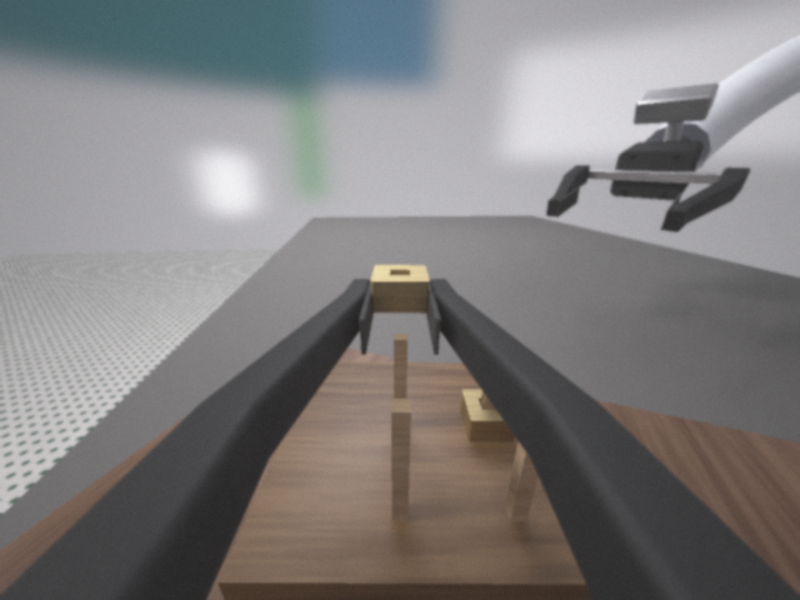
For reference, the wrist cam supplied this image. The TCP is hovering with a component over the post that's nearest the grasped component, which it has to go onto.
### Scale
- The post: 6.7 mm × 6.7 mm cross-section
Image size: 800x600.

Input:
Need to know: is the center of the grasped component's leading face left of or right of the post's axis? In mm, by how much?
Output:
0.6 mm left

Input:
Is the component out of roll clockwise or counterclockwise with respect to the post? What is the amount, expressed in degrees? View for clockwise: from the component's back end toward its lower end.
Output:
0 degrees

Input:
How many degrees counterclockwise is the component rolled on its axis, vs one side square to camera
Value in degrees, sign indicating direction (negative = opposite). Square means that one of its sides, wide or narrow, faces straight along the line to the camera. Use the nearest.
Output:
0

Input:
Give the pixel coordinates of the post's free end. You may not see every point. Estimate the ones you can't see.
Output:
(400, 336)

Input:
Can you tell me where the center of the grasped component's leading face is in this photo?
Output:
(399, 302)

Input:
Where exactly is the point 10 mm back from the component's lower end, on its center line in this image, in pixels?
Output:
(400, 282)

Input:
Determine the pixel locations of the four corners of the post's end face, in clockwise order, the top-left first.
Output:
(394, 333), (407, 333), (407, 340), (393, 340)

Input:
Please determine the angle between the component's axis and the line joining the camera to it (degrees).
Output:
67

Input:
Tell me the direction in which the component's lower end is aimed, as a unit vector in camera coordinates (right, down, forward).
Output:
[-0.01, 0.93, 0.38]

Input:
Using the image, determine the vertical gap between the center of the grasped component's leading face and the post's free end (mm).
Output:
18.5

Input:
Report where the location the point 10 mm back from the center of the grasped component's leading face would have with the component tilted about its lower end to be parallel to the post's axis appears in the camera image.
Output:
(400, 282)

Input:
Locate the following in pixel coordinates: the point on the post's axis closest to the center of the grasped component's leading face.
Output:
(401, 302)

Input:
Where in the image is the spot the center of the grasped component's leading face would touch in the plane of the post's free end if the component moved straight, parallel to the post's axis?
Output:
(399, 337)
